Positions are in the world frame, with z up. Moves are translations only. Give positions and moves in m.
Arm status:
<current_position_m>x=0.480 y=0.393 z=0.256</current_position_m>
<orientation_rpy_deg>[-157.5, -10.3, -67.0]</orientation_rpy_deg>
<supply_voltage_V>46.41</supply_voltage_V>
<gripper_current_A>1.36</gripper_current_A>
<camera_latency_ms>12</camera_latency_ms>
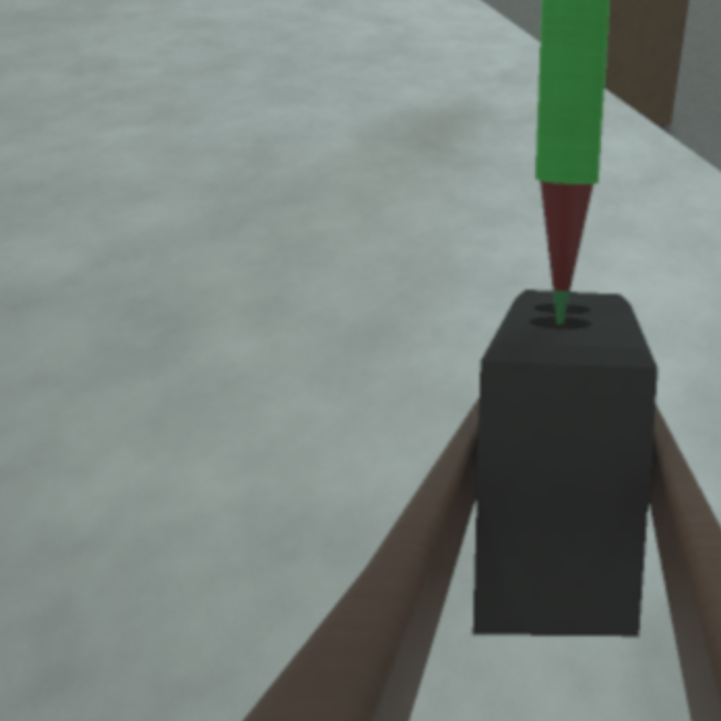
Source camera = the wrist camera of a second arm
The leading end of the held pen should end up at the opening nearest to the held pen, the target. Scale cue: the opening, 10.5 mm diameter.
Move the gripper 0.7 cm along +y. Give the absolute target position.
x=0.480 y=0.400 z=0.256
